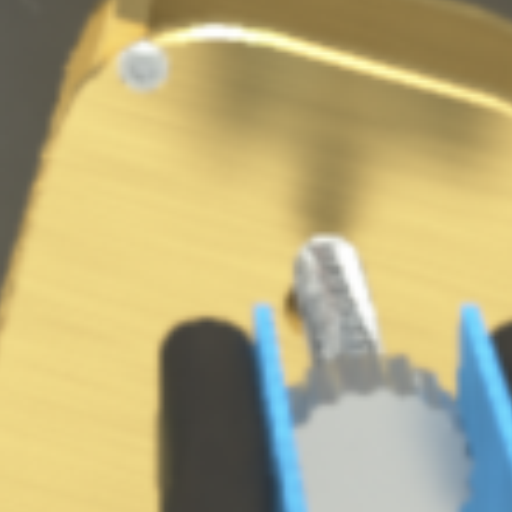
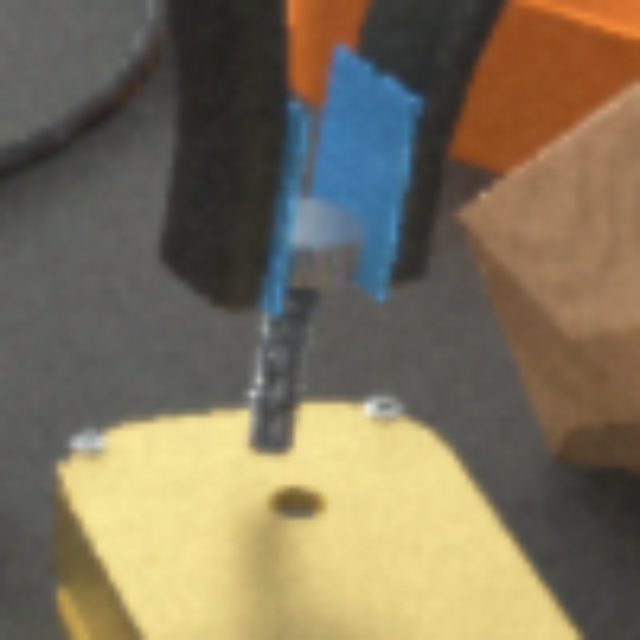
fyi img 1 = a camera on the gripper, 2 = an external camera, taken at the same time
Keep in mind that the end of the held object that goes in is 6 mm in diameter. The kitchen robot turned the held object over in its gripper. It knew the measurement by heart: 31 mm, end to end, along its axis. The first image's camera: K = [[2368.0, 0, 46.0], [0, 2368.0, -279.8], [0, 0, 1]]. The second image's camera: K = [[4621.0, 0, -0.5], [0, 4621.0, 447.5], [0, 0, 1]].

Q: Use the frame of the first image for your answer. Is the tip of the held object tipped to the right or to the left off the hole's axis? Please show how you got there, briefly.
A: Tip at [326, 266]
30 mm back along its center line: [373, 472]
If it were straight, that would be at [332, 470]
The difference has a component of 40.9 px to the right
At about 13.9 px/mm, that's 40.9 / 13.9 = 2.9 mm
Its tail end leans asin(2.9 / 30) = 6° that way, so its tip points to the left
So: left
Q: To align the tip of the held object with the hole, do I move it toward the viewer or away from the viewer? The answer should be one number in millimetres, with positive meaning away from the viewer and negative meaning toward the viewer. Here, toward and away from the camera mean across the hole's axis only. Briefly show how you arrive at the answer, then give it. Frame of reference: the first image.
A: The first image: tip at [326, 266], hole at [326, 308]
The second image: tip at [269, 446], hole at [297, 502]
Let g be the gap along the axis, d the offset away from the first image's camera, and s the offset to the right in the first image
s ≈ 0.1 mm
In the first image it looks -3.4 mm out along the axis: 0.49 g + 0.87 d = -3.4
In the second image it looks 6.6 mm out along the axis: 0.85 g - 0.4 d + 0.33 s = 6.6
Solving: g = 4.7 mm, d = -6.5 mm
So: +6.5
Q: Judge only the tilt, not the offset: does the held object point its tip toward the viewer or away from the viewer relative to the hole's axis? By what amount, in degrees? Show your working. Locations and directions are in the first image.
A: If it were straight, the held object would be seen about 29° from end-on
It's seen about 30° from end-on
Its tail end leans 30 - 29 = 1° away from the viewer, so its tip points toward the viewer
So: toward, 1 degree
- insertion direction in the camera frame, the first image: [0.10, -0.27, 0.96]
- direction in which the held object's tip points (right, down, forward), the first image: [0.00, -0.28, 0.96]
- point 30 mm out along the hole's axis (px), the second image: [313, 286]
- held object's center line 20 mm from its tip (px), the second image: [292, 300]
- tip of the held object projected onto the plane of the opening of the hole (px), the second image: [266, 478]
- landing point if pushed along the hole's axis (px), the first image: [325, 240]
